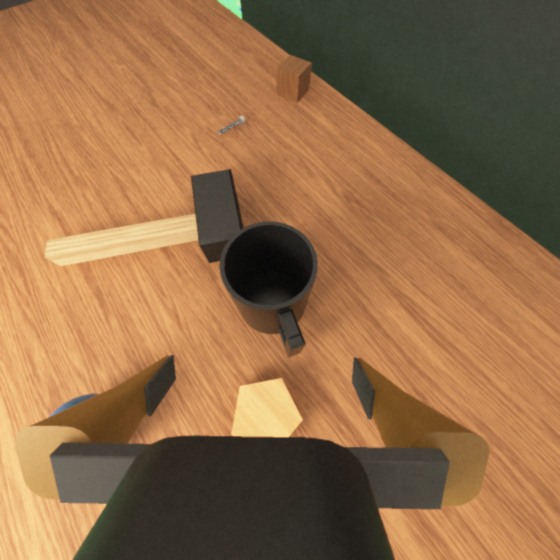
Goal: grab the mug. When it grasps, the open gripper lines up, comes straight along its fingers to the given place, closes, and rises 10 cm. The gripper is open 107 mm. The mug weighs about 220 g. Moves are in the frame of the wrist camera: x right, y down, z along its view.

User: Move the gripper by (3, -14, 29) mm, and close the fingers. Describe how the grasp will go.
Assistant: It slips out as the fingers close.

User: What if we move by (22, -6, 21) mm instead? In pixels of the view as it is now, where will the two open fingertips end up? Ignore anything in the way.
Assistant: (219, 347) and (375, 349)

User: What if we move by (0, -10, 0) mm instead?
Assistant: (175, 350) and (352, 352)
